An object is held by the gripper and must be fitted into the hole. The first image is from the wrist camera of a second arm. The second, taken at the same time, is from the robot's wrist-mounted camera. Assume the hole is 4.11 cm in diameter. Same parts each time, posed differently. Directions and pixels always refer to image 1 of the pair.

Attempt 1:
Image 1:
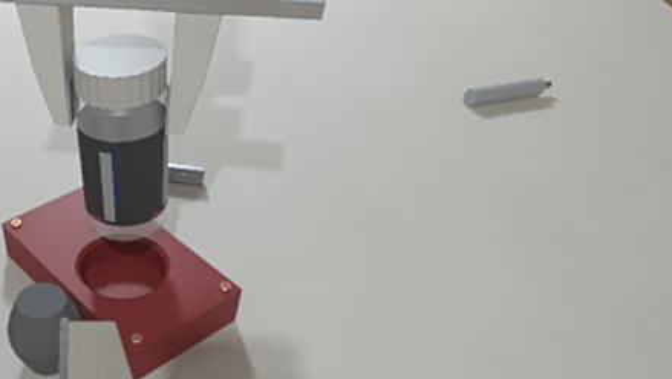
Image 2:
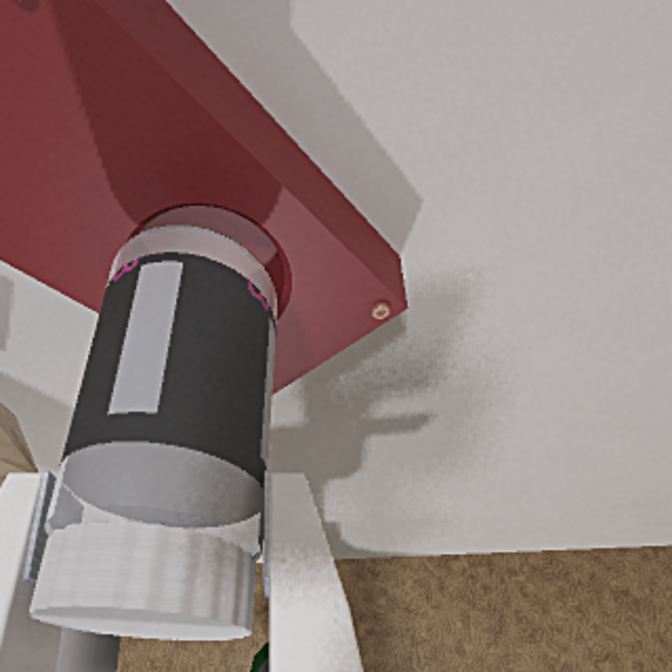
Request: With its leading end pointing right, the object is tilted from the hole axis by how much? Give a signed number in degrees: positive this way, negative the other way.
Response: 3

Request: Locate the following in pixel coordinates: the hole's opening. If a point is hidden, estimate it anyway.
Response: (122,264)

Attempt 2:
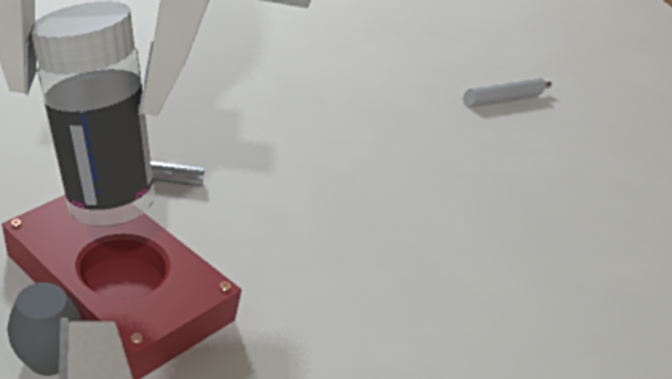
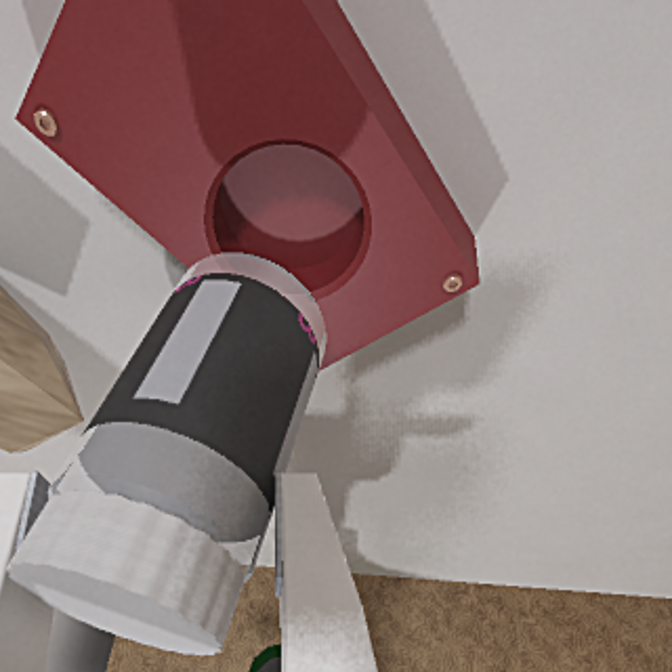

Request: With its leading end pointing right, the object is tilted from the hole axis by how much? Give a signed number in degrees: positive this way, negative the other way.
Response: 8

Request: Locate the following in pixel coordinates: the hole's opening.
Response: (122,264)

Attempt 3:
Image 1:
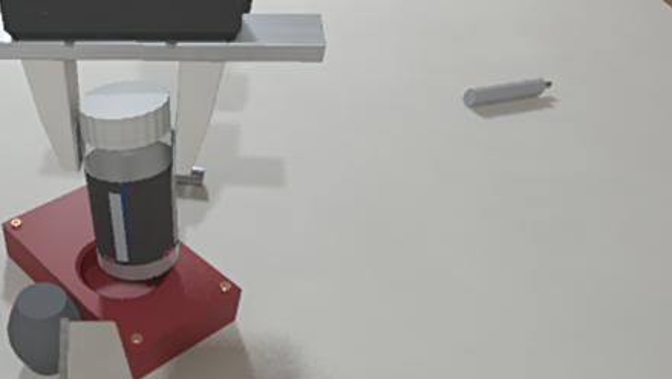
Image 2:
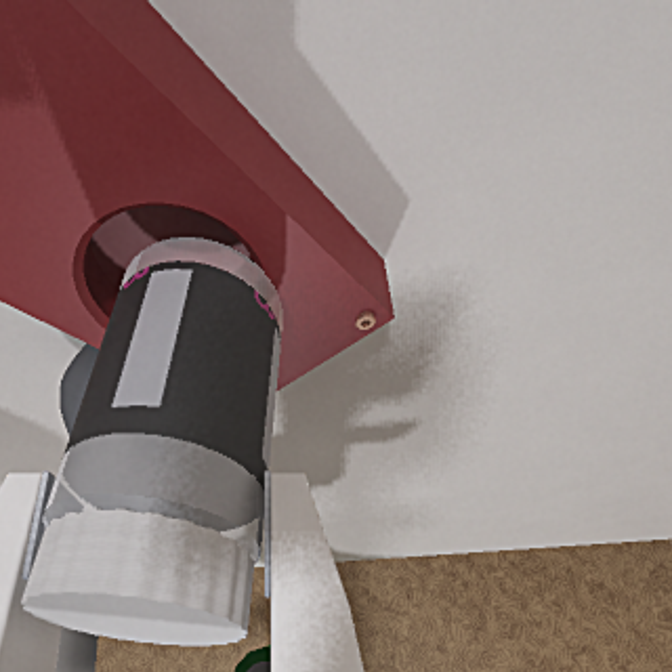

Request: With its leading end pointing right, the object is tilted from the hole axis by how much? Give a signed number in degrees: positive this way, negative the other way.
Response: 6

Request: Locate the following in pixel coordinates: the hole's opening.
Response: (122,264)

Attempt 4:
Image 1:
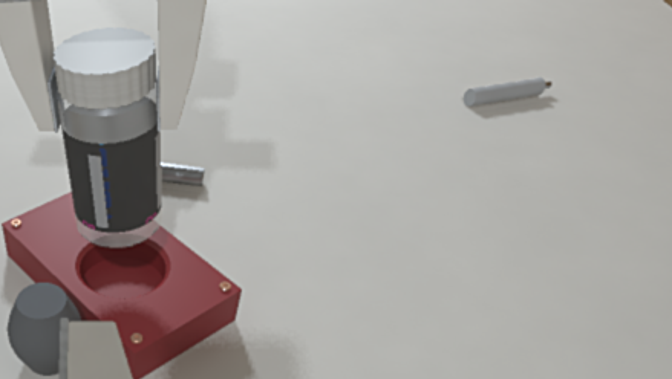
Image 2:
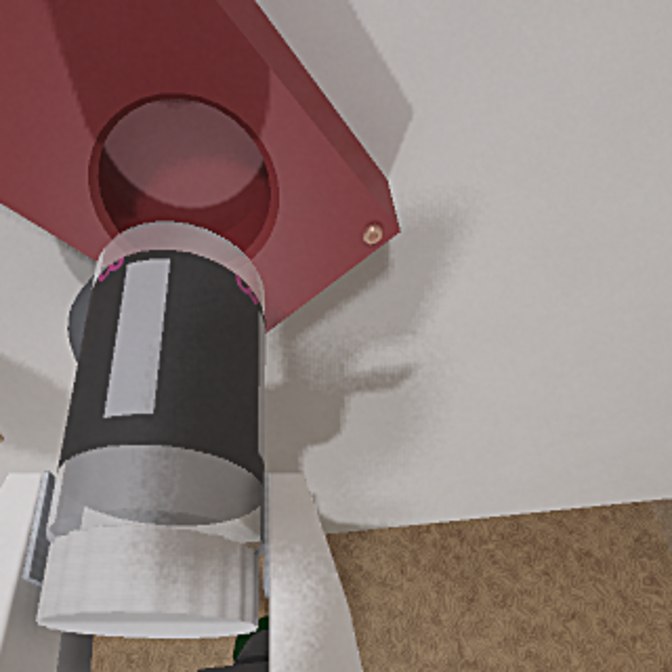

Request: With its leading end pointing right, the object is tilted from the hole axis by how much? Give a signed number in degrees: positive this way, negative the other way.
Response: 4

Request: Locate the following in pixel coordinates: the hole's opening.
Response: (122,264)
